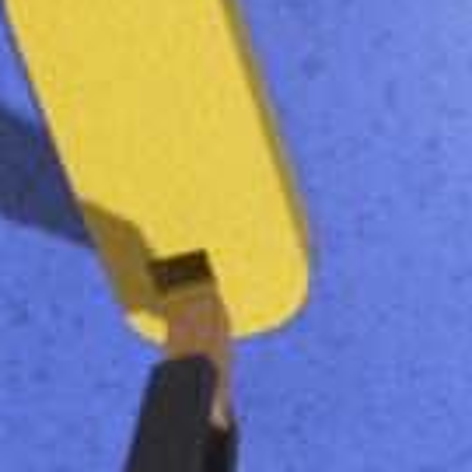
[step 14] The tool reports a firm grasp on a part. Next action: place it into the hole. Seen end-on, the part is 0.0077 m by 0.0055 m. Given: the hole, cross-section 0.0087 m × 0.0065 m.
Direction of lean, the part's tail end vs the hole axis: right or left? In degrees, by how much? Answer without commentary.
3° right

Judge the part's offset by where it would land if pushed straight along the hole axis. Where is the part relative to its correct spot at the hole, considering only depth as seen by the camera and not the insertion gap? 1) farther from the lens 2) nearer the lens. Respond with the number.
1

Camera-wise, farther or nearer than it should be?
Farther

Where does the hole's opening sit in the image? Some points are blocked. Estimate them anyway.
x=182, y=275

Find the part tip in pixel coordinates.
x=200, y=315

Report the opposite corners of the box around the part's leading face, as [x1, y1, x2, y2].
[169, 292, 231, 338]

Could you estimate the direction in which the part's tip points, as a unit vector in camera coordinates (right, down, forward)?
[-0.10, -0.40, 0.91]

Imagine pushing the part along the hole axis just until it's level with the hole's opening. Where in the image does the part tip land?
x=201, y=309

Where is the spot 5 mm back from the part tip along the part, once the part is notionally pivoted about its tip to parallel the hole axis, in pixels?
x=197, y=333
